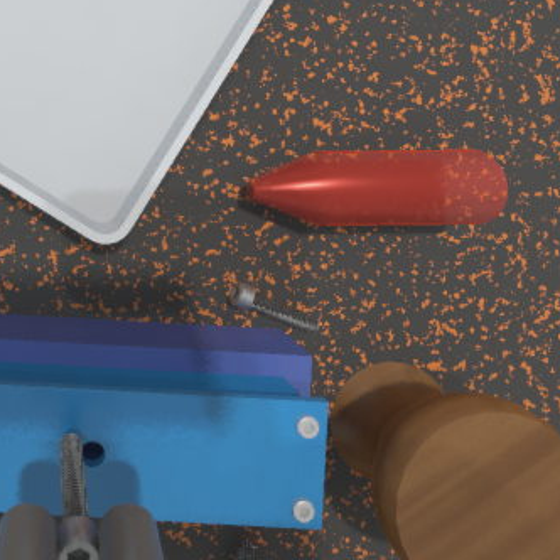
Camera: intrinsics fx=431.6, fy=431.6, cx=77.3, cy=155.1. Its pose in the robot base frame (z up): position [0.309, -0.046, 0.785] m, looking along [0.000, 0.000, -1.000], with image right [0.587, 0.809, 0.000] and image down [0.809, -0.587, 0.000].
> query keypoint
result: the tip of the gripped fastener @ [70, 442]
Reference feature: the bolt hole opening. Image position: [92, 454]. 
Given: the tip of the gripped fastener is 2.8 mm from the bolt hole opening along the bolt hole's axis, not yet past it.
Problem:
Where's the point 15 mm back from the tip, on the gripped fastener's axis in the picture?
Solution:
[74, 497]

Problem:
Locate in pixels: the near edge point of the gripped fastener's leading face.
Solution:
[70, 432]

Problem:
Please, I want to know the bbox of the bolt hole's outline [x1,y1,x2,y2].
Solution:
[79, 441, 105, 467]

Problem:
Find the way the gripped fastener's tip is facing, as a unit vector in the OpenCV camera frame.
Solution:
[-0.07, -0.09, 0.99]

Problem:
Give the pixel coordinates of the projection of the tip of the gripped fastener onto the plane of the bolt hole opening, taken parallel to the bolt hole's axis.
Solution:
[70, 434]

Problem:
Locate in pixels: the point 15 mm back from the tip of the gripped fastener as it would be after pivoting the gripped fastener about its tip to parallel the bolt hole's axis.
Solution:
[69, 491]

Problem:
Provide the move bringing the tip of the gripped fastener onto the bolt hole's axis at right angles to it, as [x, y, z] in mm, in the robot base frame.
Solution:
[6.9, 1.4, 0.0]

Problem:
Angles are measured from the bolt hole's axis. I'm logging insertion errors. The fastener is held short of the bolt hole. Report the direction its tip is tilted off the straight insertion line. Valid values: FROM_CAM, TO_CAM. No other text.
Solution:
TO_CAM

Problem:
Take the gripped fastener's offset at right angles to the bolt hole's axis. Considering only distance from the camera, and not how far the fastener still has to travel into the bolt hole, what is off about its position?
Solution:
It is too close to the camera

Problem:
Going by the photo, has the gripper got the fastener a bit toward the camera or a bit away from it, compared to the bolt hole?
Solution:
A bit toward the camera, 5 mm.

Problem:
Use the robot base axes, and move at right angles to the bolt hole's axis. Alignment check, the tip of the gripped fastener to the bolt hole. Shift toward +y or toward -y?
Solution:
+y

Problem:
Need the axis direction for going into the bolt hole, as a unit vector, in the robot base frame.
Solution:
[0.00, 0.00, -1.00]

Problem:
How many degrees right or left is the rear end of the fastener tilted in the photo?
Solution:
4° right.

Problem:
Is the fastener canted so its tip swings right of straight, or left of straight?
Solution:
Left

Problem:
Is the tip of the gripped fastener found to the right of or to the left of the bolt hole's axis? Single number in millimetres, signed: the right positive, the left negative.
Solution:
-5

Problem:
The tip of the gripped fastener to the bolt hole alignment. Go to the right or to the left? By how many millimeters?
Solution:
5 mm right

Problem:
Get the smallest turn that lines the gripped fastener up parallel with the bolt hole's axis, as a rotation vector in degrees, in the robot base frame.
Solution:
[0, -7, 0]

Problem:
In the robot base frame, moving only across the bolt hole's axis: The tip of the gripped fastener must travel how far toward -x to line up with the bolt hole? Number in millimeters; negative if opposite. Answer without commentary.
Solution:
-7

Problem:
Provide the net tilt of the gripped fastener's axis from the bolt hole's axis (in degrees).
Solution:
7

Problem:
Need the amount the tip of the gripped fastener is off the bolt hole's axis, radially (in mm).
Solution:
7
